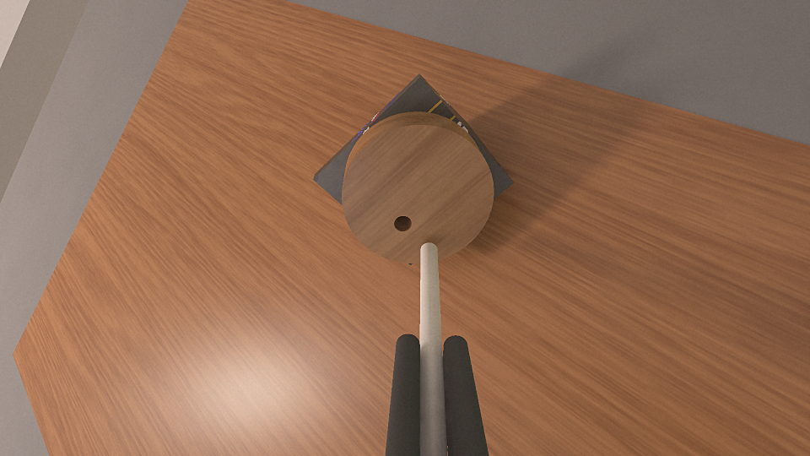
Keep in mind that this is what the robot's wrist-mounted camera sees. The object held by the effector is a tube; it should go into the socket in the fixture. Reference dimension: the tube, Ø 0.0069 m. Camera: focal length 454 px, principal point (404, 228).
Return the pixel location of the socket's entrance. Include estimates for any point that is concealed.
(402, 223)
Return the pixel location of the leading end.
(429, 249)
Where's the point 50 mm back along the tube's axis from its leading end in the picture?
(430, 334)
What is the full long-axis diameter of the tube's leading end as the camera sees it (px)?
17 px
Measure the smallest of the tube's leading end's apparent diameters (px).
14 px
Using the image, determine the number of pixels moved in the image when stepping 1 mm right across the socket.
2.4
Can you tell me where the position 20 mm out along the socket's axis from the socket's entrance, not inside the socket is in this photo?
(405, 249)
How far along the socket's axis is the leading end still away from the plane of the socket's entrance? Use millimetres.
4.0 mm
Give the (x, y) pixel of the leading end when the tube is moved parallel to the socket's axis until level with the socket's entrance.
(428, 244)
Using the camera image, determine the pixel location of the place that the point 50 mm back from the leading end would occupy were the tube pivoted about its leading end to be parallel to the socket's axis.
(444, 333)
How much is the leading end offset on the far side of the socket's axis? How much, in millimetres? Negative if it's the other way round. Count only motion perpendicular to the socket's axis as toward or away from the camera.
11.7
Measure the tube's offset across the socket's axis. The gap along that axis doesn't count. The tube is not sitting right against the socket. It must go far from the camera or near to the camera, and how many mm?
Near to the camera, by 11.7 mm.
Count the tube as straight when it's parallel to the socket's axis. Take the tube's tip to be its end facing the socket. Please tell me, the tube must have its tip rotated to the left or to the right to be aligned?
To the left.
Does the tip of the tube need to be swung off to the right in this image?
No.
